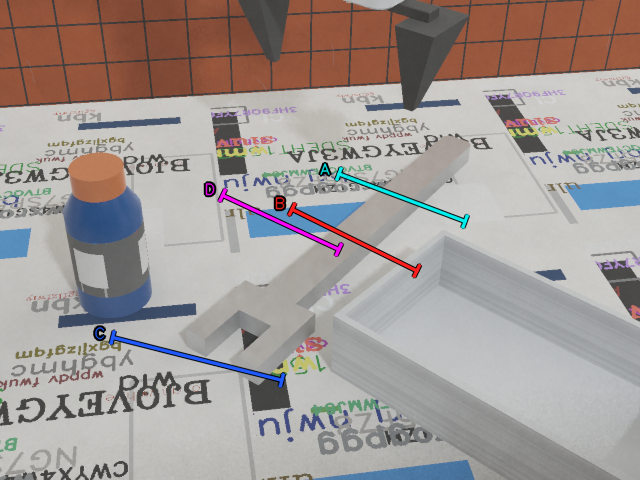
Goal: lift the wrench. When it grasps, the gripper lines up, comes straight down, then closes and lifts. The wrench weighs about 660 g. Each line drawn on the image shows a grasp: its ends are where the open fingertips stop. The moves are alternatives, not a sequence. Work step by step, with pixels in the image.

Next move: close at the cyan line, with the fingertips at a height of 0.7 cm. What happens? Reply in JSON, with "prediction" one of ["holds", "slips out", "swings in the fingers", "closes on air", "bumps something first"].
Open fingertips: (339, 173) and (465, 221)
Way in: clear.
The fingers overlap it by 0.6 cm from their tips.
Width at the pads: 2.1 cm
Once gripped, the pads press on it head-on.
Weight: about 660 g
Center of mass: (347, 244), 6.2 cm horizontally from the middle of where it's gripped
That's more twist than the pads can resist.
Answer: {"prediction": "swings in the fingers"}

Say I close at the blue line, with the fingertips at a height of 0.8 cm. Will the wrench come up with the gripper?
Open fingertips: (112, 337) and (281, 380)
Way in: clear.
The fingers overlap it by 0.5 cm from their tips.
They only catch its edge, so the first finger pushes it aside.
Answer: No.
